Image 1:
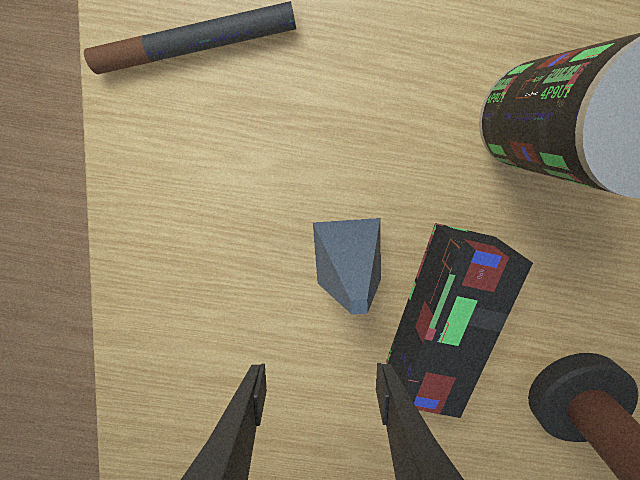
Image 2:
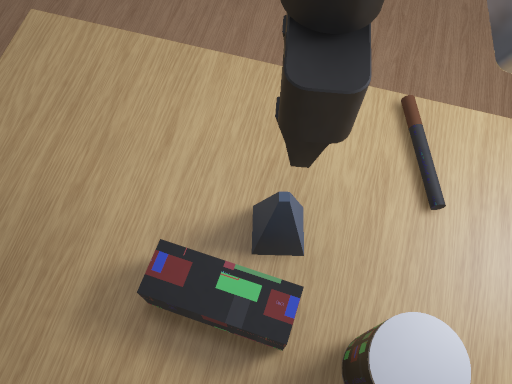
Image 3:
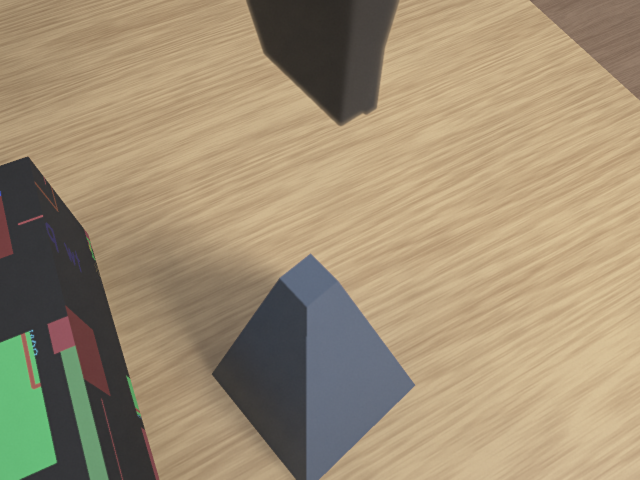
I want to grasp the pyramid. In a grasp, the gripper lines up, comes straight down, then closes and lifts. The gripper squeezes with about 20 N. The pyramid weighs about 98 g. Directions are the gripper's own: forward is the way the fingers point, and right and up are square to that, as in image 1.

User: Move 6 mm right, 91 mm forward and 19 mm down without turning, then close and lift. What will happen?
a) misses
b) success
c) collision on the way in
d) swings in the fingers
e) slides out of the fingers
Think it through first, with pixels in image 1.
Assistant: Open fingertips: [295, 305] and [362, 304]
Their height above the table: 67 mm
Way in: a finger hits the pyramid at [367, 311].
Answer: c
